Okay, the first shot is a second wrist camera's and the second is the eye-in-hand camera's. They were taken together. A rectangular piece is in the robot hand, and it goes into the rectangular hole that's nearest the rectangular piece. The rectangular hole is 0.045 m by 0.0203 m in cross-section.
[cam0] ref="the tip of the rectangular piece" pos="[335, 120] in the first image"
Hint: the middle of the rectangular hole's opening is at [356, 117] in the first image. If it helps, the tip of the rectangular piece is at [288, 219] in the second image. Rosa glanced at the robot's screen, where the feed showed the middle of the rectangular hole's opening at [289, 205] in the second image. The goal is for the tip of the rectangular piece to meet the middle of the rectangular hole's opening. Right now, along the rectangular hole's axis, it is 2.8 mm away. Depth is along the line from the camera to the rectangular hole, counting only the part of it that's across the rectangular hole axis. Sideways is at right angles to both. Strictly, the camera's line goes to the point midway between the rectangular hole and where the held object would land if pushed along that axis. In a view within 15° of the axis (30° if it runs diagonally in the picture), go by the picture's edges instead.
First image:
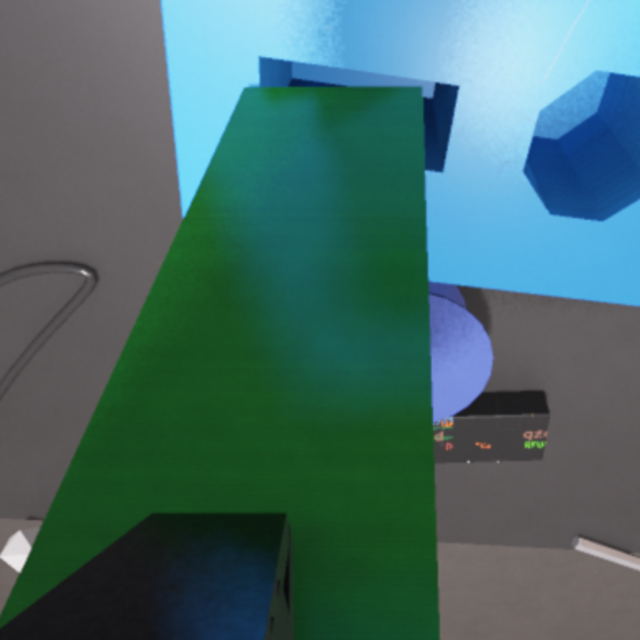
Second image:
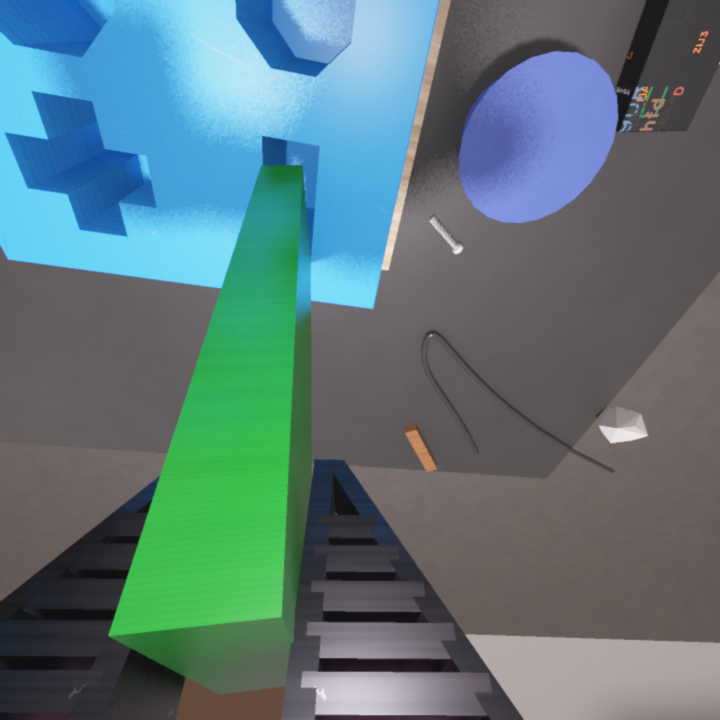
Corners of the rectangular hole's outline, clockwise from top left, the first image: [258, 55], [460, 85], [443, 173], [259, 148]
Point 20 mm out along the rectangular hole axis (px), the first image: [351, 149]
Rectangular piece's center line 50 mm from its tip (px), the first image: [311, 244]
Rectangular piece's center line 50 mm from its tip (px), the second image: [281, 287]
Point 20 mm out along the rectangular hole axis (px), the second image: [280, 225]
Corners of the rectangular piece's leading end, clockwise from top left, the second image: [260, 165], [302, 164], [310, 264], [276, 265]
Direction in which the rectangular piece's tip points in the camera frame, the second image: [-0.10, -0.68, 0.73]
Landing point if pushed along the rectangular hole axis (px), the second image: [289, 217]
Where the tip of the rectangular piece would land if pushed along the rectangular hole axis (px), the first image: [336, 116]

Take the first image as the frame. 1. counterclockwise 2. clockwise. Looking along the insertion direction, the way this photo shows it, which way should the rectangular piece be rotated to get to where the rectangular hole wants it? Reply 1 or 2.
2

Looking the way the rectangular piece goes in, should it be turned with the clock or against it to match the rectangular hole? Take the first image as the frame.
With it

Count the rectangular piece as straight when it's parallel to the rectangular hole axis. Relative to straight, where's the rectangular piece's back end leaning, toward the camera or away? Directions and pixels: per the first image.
It's leaning away from the camera.

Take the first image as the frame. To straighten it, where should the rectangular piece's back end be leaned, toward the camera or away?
It should be leaned toward the camera.

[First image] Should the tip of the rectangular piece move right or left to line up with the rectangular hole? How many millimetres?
Right, 4.6 mm

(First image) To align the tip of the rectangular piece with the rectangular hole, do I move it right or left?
Right

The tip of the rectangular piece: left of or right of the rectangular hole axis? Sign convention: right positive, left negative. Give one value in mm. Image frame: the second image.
1.7
